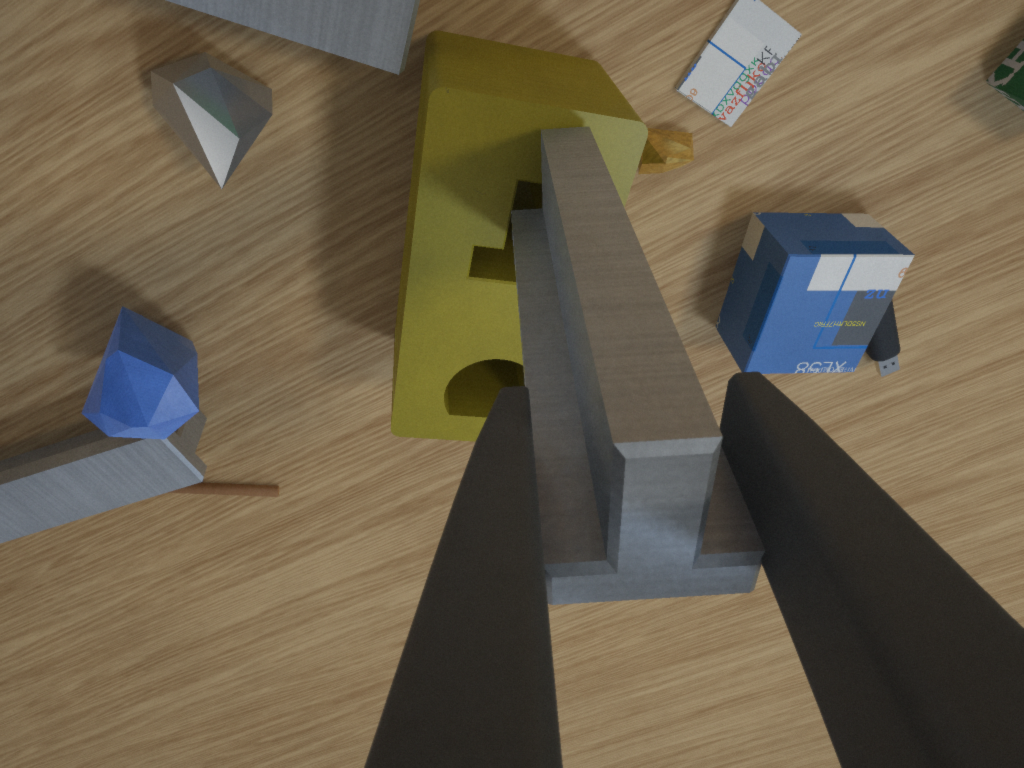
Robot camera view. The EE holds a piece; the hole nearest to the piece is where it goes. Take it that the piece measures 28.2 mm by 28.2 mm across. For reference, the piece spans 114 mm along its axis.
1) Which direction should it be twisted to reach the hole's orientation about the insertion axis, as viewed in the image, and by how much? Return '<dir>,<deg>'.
clockwise,14

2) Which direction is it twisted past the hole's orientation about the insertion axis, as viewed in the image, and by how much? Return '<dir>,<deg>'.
counterclockwise,14

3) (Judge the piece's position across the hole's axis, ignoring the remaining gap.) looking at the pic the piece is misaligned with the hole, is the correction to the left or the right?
to the left

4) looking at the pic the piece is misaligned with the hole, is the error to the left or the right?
to the right

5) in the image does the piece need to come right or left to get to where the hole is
left

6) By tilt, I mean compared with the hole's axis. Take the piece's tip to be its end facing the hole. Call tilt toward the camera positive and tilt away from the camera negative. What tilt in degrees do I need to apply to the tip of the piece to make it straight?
+4°

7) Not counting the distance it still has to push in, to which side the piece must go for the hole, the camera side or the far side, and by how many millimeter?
To the far side, 11.9 mm.

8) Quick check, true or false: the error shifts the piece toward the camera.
True

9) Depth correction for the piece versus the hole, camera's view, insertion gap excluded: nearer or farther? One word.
farther

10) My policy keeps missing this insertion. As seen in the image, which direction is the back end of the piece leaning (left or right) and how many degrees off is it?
Left, 3 degrees

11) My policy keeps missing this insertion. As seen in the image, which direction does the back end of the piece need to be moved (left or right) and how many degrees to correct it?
Right, 3 degrees
